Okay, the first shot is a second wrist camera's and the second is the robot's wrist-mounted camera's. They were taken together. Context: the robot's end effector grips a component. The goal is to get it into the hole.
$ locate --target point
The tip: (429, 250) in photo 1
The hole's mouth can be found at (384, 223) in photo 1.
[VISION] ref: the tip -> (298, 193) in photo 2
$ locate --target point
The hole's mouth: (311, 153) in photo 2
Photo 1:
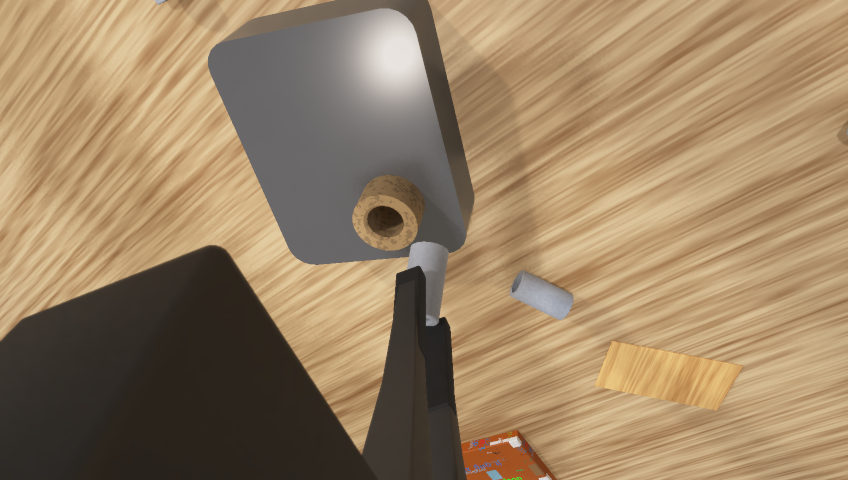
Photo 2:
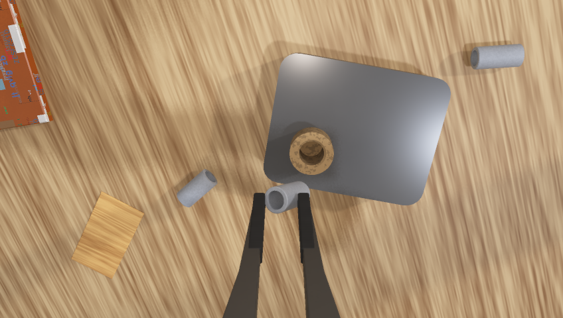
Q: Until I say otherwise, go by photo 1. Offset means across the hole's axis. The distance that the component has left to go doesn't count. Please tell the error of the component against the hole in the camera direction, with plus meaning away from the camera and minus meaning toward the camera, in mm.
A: -6 mm
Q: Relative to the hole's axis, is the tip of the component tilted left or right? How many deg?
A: left, 9°
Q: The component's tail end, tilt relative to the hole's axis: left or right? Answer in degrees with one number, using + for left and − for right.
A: -9
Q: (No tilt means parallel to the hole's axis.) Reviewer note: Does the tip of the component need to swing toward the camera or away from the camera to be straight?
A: The tip needs to swing 27° away from the camera.
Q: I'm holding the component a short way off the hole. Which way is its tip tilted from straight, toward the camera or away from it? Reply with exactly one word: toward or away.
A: toward
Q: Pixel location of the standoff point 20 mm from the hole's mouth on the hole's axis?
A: (369, 261)
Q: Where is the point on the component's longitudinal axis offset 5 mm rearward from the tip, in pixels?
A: (427, 265)
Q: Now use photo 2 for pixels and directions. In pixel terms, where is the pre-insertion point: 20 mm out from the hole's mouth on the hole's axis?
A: (312, 165)
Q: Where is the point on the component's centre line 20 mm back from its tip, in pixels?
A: (278, 199)
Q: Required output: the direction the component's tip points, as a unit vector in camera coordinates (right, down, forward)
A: [0.48, -0.06, 0.87]
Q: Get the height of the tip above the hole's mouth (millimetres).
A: 13 mm
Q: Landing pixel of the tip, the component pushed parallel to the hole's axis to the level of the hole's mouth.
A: (299, 184)
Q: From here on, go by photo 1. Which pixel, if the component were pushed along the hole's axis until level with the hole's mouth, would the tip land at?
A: (436, 226)
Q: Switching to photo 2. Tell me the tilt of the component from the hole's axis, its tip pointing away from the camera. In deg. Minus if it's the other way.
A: 12
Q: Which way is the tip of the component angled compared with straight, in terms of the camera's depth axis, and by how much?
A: Away from the camera, 12°
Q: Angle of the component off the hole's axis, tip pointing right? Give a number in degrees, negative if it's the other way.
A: 26
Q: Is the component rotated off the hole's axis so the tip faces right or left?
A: right
